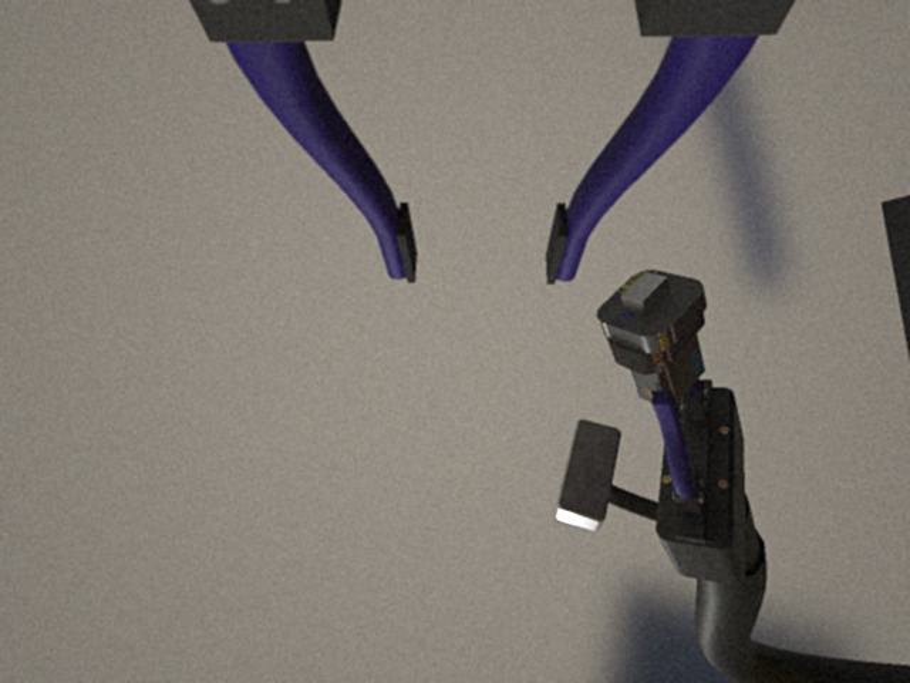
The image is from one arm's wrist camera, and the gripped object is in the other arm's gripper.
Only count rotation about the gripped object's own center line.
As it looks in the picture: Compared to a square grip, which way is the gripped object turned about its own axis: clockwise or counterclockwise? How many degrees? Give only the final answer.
Clockwise, 30°

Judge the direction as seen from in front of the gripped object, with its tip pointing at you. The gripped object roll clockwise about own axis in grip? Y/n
Yes

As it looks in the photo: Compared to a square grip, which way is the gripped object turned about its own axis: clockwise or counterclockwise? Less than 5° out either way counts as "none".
Clockwise

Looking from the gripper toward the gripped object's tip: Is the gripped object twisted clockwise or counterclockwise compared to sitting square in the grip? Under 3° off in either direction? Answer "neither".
Counterclockwise
